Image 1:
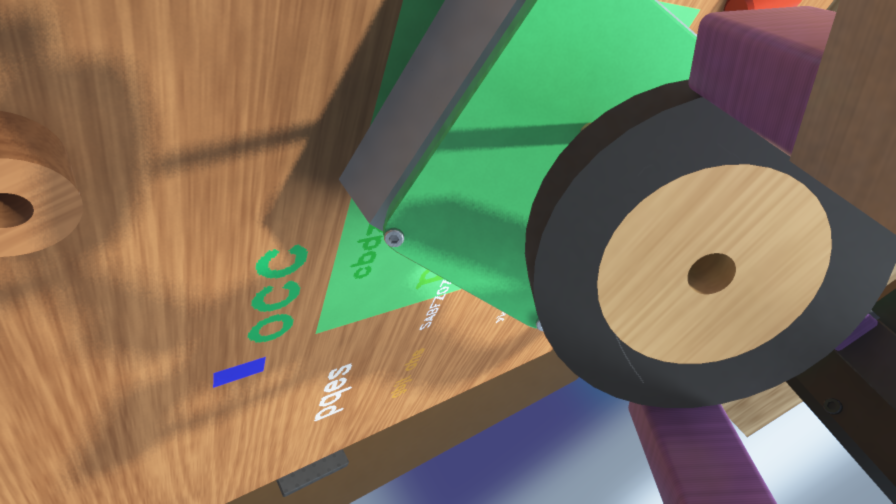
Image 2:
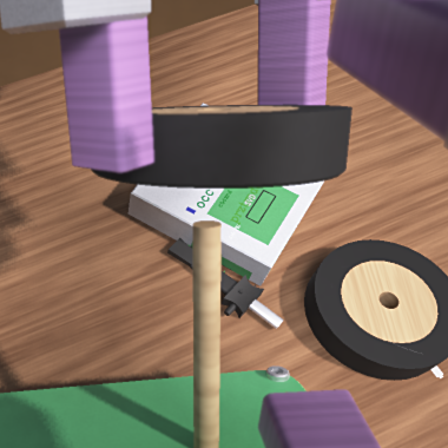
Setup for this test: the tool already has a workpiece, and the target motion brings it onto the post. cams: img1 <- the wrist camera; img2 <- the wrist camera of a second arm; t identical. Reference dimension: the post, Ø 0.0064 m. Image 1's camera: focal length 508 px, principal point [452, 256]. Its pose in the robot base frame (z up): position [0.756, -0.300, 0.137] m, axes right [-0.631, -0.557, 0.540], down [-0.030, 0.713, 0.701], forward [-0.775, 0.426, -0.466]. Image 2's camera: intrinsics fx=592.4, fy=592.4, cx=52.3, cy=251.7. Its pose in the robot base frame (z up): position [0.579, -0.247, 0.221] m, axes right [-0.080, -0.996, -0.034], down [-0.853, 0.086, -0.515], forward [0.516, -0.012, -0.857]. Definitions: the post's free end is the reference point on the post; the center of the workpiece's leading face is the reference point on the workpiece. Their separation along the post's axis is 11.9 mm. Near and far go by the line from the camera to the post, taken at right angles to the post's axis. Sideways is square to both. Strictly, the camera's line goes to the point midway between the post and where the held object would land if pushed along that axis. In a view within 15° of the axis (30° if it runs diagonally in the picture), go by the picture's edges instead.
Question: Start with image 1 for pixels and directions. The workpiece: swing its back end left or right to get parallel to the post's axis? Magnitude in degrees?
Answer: 2° left
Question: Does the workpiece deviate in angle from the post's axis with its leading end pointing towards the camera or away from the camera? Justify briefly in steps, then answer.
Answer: If it were straight, the workpiece would be seen about 37° from end-on
It's seen about 33° from end-on
Its back end leans 37 - 33 = 4° towards the camera, so its leading end points away from the camera
Final answer: away
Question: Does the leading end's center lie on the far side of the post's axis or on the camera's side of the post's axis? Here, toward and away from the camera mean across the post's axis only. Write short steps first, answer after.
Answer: Image 1: leading end at [678, 238], post at [659, 223]
Image 2: leading end at [211, 169], post at [206, 223]
Let g be the gap along the axis, d the offset away from image 1's camera, and s the offset to the right in image 1
s ≈ 1.1 mm
In image 1 it looks 3.9 mm out along the axis: 0.56 g + 0.83 d - 0.01 s = 3.9
In image 2 it looks 12.3 mm out along the axis: 0.96 g - 0.28 d + 0.01 s = 12.3
Solving: g = 11.8 mm, d = -3.3 mm
Final answer: camera's side
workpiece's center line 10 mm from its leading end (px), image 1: [702, 264]
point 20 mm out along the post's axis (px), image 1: [701, 278]
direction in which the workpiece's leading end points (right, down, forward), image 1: [0.02, -0.45, 0.89]
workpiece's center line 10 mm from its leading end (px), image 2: [213, 124]
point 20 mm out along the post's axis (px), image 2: [207, 135]
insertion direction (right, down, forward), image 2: [0.08, 0.95, 0.31]
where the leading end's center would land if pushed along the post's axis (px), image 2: [211, 219]
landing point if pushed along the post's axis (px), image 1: [656, 209]
